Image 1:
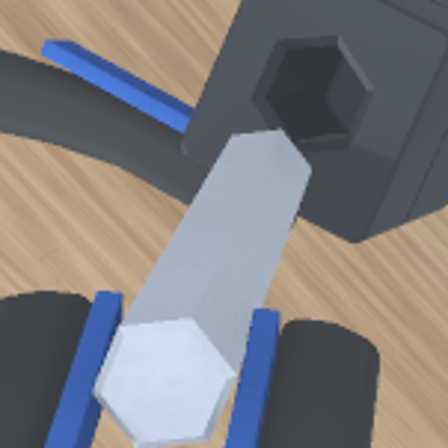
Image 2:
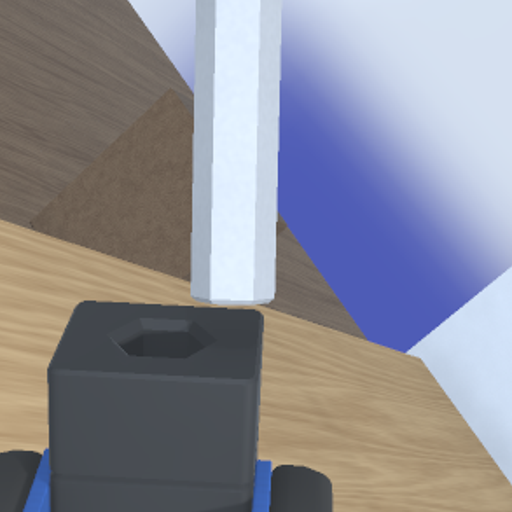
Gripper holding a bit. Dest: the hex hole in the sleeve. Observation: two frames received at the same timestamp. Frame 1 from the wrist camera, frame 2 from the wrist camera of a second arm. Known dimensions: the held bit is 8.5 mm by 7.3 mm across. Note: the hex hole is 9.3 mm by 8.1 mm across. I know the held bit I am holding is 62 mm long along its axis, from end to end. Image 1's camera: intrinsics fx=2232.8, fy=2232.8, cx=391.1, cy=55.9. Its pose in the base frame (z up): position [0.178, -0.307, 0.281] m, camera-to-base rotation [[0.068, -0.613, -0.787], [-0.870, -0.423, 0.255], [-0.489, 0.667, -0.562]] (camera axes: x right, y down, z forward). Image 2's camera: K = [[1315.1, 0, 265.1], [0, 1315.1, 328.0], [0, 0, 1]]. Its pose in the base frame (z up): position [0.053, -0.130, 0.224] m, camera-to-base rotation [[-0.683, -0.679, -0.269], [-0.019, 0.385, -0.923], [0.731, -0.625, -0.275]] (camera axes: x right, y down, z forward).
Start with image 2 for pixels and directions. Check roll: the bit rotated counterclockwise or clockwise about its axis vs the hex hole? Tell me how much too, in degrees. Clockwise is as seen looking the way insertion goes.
1.3 degrees counterclockwise
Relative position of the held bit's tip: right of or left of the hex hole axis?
right
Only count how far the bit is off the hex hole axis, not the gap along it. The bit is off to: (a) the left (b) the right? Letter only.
b
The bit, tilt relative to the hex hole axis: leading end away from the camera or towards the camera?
towards
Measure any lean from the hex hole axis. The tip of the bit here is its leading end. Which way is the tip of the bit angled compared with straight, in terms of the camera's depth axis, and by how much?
Toward the camera, 16.4°
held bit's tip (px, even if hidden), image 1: (263, 173)
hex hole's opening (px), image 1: (312, 94)
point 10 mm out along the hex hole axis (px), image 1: (271, 102)
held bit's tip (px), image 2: (232, 301)
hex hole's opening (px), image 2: (161, 337)
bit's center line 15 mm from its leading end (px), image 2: (235, 152)
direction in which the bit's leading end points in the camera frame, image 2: [-0.02, 0.99, 0.11]
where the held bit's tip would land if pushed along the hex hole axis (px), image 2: (231, 340)
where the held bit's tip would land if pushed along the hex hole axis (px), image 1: (280, 168)
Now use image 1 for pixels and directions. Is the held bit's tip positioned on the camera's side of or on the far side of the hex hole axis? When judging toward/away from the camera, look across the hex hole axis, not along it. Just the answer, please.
far side
